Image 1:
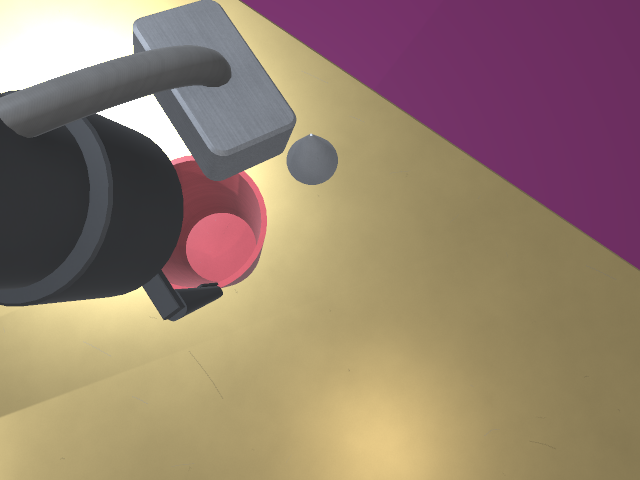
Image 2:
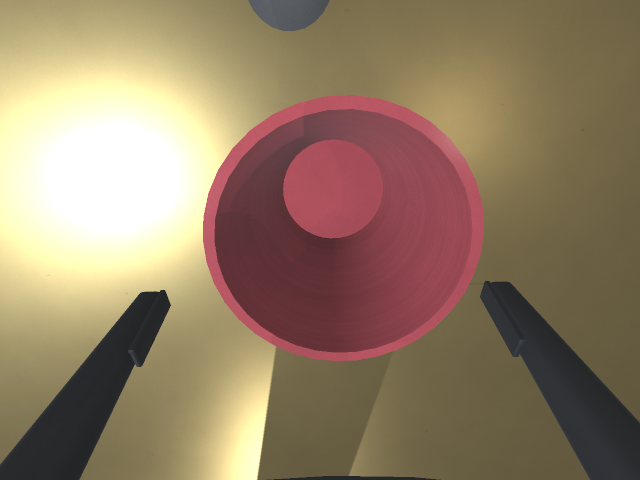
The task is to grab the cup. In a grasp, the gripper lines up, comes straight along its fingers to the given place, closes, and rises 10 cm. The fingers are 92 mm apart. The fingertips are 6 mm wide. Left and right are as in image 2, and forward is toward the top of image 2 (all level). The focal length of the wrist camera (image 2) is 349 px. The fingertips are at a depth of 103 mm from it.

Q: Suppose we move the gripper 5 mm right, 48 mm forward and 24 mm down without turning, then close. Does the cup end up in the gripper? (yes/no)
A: no

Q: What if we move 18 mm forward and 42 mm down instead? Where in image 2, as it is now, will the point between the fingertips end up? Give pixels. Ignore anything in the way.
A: [323, 199]
